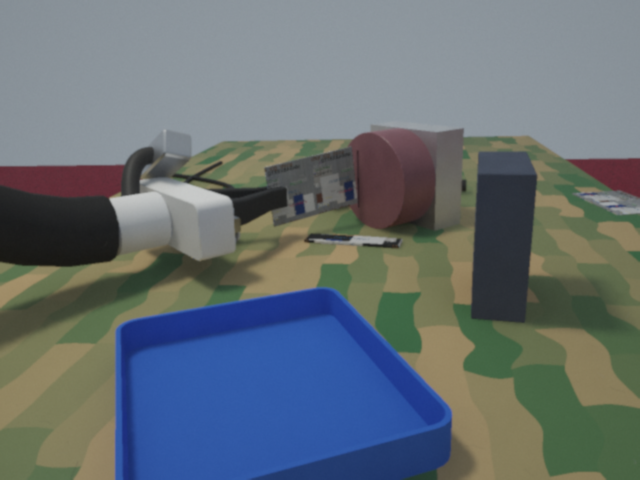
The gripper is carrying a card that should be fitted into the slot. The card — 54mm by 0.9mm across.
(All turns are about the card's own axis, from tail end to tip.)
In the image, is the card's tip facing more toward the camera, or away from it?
away
